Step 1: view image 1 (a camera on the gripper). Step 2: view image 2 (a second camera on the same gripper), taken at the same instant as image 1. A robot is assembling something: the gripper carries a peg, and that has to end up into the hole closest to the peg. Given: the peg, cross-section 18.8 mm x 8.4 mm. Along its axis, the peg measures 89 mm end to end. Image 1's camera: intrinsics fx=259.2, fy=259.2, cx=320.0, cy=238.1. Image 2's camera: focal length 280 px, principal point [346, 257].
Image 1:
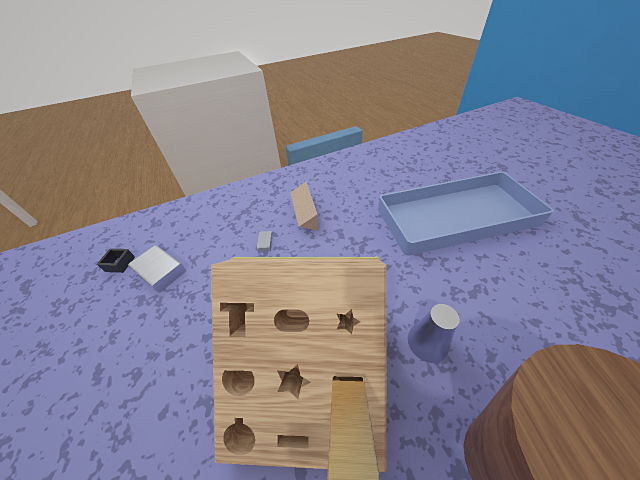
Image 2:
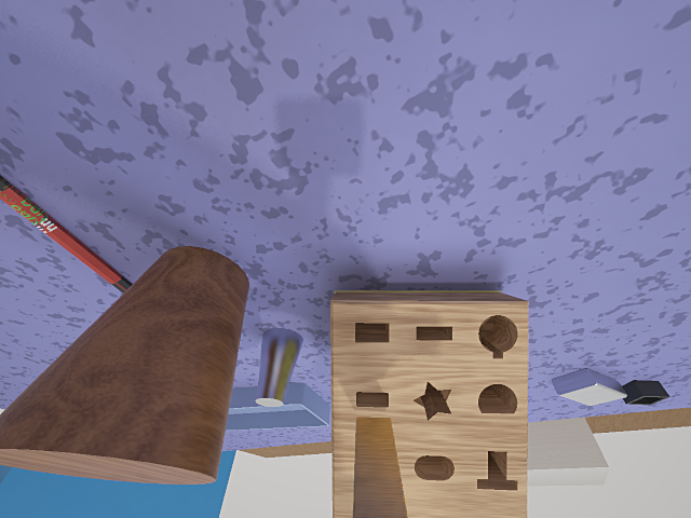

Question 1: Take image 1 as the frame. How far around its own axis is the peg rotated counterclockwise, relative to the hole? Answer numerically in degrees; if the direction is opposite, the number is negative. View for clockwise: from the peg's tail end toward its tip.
0
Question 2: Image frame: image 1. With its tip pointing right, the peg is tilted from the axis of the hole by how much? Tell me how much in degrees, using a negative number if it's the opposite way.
0
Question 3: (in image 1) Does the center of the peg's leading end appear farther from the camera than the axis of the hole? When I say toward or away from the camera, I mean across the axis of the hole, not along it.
No
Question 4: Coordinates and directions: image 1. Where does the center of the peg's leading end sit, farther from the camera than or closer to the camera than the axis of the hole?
Closer
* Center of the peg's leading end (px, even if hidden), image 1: [348, 387]
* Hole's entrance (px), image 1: [347, 383]
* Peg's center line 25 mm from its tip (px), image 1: [350, 418]
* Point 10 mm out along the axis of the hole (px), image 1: [348, 393]
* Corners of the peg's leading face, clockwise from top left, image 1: [333, 380], [363, 381], [363, 394], [333, 392]
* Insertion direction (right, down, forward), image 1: [0.07, -0.03, 1.00]
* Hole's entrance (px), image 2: [372, 399]
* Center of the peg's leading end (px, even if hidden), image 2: [373, 424]
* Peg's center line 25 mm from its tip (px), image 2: [375, 458]
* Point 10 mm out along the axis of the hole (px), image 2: [372, 409]
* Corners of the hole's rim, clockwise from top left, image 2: [355, 391], [388, 392], [388, 407], [356, 406]
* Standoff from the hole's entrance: 14.1 mm
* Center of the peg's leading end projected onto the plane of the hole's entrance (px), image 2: [372, 409]
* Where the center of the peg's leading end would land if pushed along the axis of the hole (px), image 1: [347, 374]
